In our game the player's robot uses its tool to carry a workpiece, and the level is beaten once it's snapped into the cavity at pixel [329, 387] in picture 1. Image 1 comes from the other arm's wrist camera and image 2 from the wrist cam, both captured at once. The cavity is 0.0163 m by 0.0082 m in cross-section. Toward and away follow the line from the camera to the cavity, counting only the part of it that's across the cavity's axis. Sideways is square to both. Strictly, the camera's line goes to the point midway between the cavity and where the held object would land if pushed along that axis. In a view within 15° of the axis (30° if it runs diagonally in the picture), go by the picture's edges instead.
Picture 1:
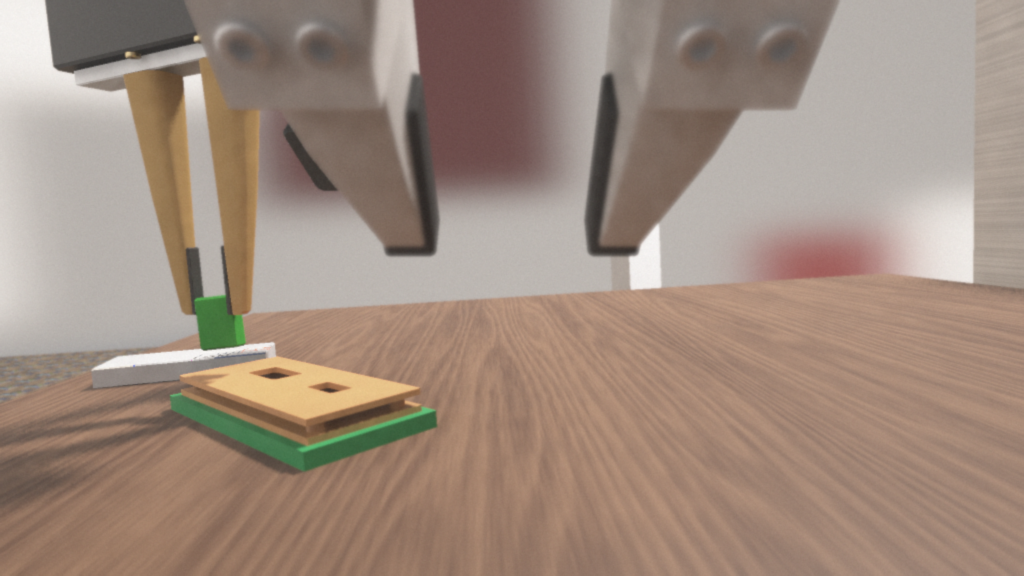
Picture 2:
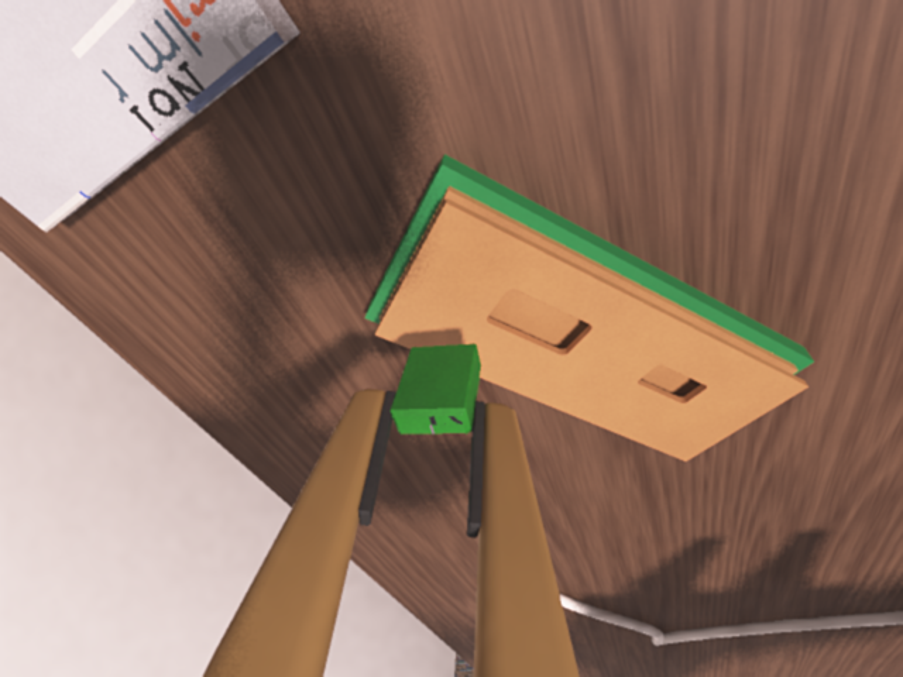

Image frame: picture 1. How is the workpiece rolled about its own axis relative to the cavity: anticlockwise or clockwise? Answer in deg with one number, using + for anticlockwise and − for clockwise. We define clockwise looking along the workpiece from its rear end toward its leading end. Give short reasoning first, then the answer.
Across its leading end, its midline runs from [207, 350] to [240, 346]
Matched to the cavity, that would run from [217, 348] to [230, 348]
So it's rolled about 39° anticlockwise
Final answer: +39
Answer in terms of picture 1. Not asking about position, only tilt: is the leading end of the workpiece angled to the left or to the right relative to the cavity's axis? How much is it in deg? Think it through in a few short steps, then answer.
Leading end at [223, 348]
20 mm back along its center line: [217, 296]
If it were straight, that would be at [218, 296]
The difference has a component of 1.8 px to the left
At about 2.89 px/mm, that's 1.8 / 2.89 = 0.6 mm
Its rear end leans asin(0.6 / 20) = 2° that way, so its leading end points to the right
Final answer: 2 degrees right
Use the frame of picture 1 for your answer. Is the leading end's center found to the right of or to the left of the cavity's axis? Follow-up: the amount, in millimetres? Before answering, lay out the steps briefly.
Leading end at [223, 348], cavity at [329, 387]
Gap along the axis ≈ 9.8 mm
Pushed straight in, it lands at [226, 373]
Its miss has a component of 100.7 px to the left
Scale that way ≈ 2.99 px/mm
Offset = 100.7 / 2.99 = 33.7 mm
Final answer: 33.7 mm left
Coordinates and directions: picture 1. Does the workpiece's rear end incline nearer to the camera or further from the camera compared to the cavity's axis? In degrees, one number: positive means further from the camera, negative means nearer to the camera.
+5
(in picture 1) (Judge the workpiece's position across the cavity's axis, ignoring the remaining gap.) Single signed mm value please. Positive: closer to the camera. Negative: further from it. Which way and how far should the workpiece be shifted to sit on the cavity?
48.3
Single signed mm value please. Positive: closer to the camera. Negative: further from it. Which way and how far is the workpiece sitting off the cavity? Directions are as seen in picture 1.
-48.3
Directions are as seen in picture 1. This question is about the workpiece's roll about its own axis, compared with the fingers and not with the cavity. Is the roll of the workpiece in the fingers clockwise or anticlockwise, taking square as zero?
anticlockwise
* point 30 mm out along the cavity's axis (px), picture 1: [321, 297]
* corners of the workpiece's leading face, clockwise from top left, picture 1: [202, 351], [211, 349], [244, 345], [236, 347]
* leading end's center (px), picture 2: [447, 354]
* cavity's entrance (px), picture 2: [672, 384]
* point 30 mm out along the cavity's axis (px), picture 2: [711, 493]
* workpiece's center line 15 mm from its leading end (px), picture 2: [434, 404]
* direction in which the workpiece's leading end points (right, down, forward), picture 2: [0.15, -0.63, 0.76]
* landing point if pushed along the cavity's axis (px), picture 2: [450, 325]
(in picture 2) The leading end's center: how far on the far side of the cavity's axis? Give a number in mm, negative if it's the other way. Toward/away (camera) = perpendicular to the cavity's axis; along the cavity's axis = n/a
-30.5
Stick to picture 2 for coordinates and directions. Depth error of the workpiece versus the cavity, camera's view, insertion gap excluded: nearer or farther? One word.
nearer
